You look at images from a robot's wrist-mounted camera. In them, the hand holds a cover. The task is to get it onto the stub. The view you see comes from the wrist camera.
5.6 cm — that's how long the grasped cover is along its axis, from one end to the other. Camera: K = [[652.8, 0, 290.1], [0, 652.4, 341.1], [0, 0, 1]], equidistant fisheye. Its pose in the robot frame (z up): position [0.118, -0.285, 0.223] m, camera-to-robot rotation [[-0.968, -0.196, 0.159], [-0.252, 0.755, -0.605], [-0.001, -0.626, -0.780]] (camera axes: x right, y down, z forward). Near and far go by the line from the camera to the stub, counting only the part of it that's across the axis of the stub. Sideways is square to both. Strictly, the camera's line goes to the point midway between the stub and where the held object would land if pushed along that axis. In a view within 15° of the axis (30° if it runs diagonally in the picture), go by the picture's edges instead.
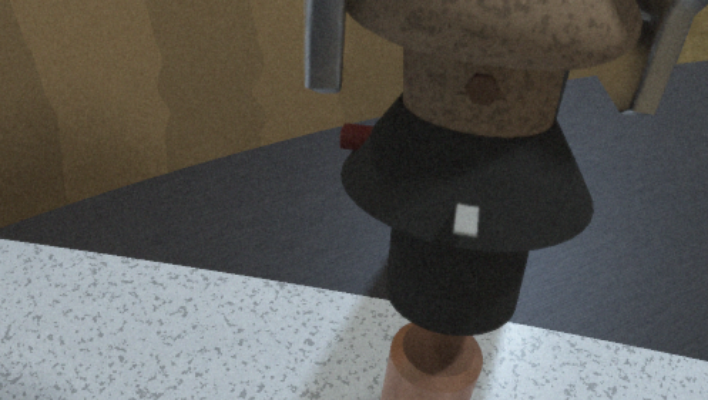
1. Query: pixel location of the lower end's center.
(451, 293)

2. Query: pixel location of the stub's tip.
(439, 347)

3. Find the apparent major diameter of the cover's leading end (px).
131

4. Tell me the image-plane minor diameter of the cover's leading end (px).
79

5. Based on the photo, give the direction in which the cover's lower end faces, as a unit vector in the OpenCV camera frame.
[0.02, 0.74, 0.67]

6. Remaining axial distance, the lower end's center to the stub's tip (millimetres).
12 mm

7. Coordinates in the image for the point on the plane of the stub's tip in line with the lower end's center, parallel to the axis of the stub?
(439, 339)

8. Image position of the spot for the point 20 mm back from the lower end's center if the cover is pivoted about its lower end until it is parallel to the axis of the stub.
(474, 202)

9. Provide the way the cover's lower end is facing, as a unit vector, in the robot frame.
[-0.06, 0.15, -0.99]

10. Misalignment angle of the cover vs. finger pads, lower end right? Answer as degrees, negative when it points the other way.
1

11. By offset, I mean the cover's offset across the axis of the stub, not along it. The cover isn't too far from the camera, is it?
Yes, it is.

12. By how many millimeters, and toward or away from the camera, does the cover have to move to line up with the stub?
2 mm toward the camera.

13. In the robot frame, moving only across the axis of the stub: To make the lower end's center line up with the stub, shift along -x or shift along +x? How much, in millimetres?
0 mm

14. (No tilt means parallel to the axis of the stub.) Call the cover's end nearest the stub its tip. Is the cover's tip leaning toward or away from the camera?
It's leaning toward the camera.

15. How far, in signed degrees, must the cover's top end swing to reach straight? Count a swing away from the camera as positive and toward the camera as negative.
-8°

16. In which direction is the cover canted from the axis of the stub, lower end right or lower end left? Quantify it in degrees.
4 deg right

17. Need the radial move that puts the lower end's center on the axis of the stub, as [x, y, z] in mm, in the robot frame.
[-0.2, 1.9, 0.0]
